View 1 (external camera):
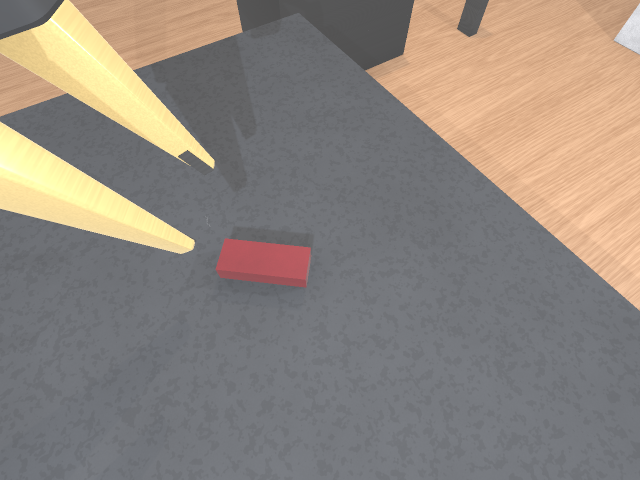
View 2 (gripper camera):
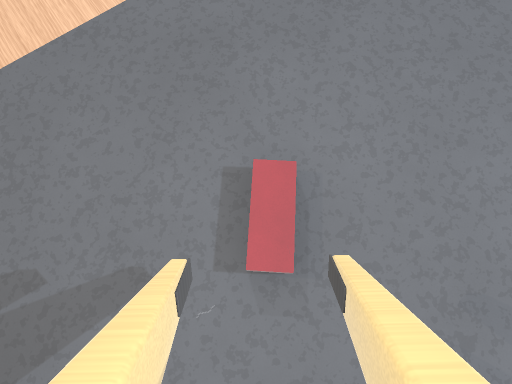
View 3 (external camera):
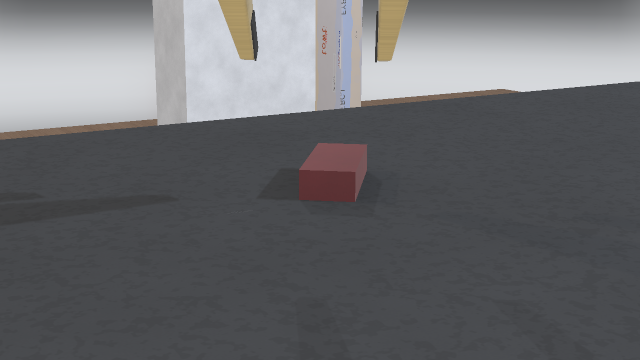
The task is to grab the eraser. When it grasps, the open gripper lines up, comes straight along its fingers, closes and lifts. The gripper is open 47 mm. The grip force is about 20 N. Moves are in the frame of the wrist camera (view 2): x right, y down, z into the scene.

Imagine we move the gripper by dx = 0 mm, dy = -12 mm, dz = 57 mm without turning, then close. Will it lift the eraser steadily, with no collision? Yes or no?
Yes
